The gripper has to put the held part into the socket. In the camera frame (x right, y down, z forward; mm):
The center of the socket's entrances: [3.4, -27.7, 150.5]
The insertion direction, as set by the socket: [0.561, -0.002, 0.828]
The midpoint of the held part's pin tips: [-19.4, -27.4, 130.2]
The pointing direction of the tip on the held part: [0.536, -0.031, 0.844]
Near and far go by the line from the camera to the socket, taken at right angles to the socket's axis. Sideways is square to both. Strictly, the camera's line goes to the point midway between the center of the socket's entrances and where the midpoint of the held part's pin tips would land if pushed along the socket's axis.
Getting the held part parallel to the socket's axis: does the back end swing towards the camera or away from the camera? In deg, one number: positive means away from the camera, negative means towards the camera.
2

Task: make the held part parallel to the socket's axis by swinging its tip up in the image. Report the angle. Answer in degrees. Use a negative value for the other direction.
-1

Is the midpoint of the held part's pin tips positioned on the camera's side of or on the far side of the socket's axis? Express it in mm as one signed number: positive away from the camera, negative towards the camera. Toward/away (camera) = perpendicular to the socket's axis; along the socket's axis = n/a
7

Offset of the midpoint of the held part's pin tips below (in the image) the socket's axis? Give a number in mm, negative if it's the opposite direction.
3
